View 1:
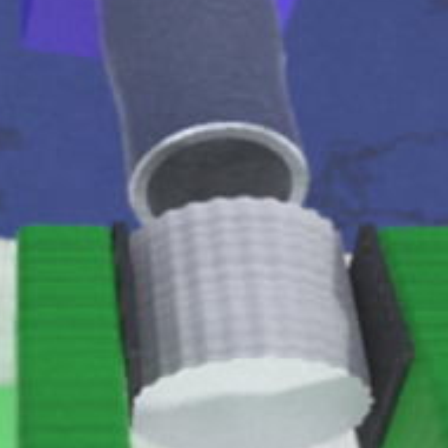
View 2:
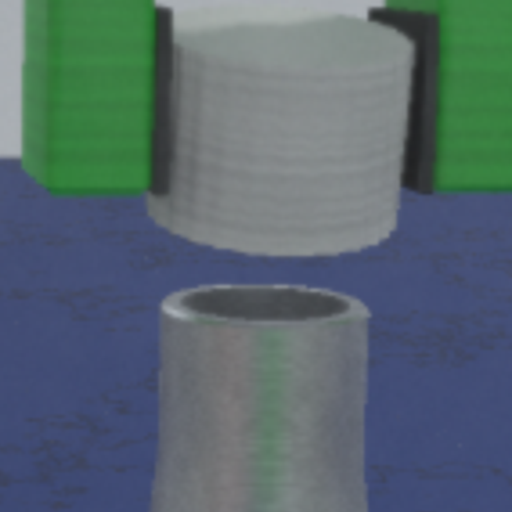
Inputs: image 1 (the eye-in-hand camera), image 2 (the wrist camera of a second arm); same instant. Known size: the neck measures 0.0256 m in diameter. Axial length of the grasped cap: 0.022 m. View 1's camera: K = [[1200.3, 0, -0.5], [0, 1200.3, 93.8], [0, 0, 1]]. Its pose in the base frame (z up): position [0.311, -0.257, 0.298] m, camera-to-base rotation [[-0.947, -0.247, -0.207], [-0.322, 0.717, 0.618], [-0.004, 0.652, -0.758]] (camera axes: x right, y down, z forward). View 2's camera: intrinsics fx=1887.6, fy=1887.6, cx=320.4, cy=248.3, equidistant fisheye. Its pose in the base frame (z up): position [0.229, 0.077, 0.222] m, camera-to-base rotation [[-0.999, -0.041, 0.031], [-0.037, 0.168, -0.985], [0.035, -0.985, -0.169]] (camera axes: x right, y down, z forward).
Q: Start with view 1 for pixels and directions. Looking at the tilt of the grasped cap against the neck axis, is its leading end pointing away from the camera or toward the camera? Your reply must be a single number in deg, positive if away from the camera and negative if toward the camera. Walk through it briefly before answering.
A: If it were straight, the grasped cap would be seen about 49° from end-on
It's seen about 60° from end-on
Its tail end leans 60 - 49 = 11° away from the camera, so its leading end points toward the camera
Answer: -11
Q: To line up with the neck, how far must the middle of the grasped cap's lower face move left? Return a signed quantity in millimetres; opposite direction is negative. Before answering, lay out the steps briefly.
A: Leading end at [228, 258], neck at [218, 191]
Gap along the axis ≈ 11.5 mm
Pushed straight on, it lands at [217, 198]
Its miss has a component of 2.9 px left
Scale that way ≈ 7.05 px/mm
Offset = 2.9 / 7.05 = 0.4 mm
Answer: -0.4
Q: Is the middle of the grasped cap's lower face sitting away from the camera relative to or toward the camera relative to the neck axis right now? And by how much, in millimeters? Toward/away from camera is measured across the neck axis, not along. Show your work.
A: View 1: leading end at [228, 258], neck at [218, 191]
View 2: leading end at [270, 212], neck at [265, 303]
Let g be the gap along the axis, d the offset away from view 1's camera, and s the offset to the right in view 1
s ≈ -0.4 mm
In view 1 it looks 9.3 mm out along the axis: 0.72 g + 0.69 d = 9.3
In view 2 it looks 11.0 mm out along the axis: 0.98 g - 0.17 d + 0.1 s = 11.0
Solving: g = 11.5 mm, d = 1.5 mm
Answer: Away, 1.5 mm
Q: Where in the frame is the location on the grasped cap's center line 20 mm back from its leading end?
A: [246, 395]
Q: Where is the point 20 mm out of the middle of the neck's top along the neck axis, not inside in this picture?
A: [239, 300]
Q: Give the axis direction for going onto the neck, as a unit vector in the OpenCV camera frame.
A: [0.00, -0.65, 0.76]
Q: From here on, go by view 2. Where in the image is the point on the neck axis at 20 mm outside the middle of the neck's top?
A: [270, 141]
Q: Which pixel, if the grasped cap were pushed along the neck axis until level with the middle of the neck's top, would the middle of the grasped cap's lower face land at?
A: [267, 305]
